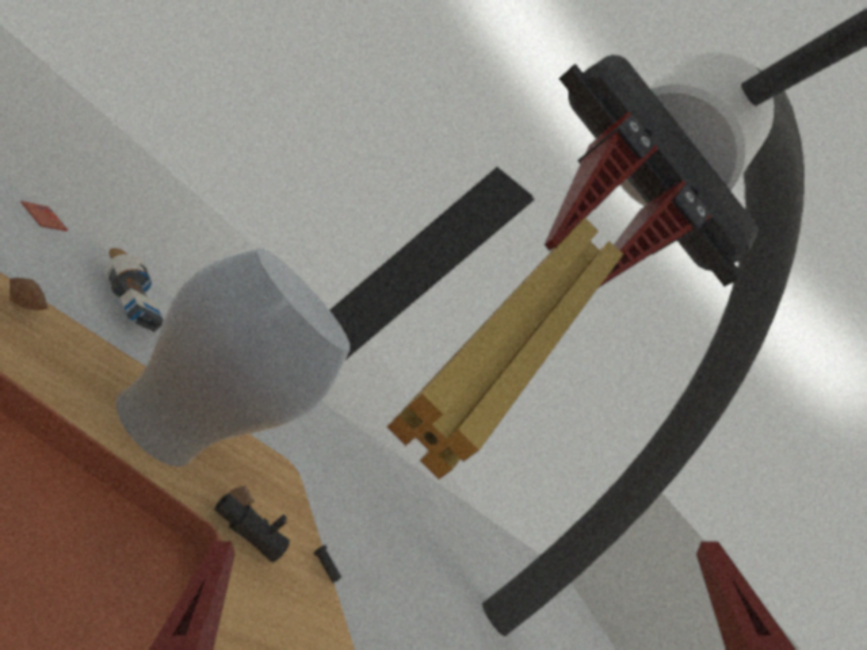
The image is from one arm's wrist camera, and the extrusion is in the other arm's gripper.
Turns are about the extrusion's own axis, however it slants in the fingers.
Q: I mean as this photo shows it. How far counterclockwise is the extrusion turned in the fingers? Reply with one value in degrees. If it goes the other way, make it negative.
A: 8
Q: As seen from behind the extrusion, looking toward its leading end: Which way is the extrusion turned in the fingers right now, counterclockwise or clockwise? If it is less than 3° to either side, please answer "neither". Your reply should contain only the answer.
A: clockwise
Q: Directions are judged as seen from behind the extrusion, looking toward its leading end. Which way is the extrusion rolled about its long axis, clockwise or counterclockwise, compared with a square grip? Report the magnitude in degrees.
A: 8° clockwise
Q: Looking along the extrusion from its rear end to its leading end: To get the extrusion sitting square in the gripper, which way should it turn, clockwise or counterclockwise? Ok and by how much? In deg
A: 8° counterclockwise
